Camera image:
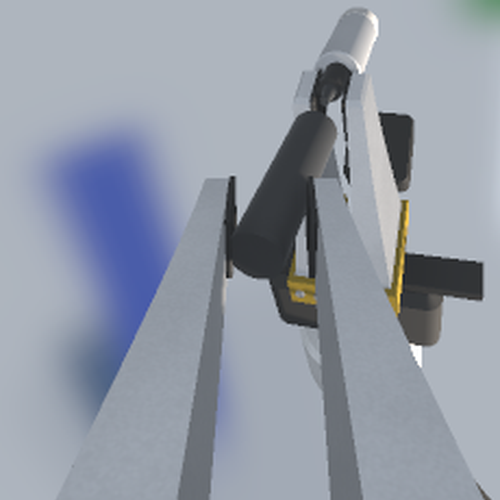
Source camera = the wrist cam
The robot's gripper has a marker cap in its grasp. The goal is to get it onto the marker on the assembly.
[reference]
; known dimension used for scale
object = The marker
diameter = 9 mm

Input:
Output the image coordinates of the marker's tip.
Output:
(324, 102)

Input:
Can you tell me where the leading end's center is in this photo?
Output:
(315, 130)

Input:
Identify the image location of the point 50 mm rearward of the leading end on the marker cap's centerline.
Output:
(259, 247)

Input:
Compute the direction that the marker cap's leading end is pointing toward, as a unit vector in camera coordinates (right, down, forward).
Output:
[0.31, -0.49, 0.82]

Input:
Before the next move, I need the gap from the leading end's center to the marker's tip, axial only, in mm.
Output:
13 mm

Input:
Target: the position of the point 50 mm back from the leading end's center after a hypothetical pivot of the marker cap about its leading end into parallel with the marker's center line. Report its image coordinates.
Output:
(270, 232)

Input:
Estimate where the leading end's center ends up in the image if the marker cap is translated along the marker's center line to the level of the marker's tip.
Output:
(323, 111)

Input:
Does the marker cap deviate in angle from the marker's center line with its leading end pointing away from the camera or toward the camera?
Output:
Toward

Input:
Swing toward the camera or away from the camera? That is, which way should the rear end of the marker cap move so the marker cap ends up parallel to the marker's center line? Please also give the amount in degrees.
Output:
Toward, 6°

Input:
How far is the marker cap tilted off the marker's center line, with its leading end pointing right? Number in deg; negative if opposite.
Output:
1

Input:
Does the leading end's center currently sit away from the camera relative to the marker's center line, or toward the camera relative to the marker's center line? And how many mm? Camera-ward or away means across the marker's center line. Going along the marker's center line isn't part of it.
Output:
Away, 3 mm
